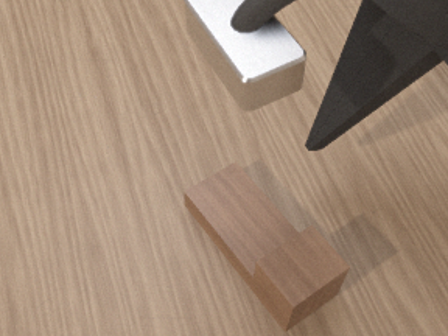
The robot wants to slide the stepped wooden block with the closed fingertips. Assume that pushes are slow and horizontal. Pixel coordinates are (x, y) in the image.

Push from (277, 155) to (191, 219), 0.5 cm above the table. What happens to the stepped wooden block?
It slides, and turns counterclockwise by about 35° (seen from above).
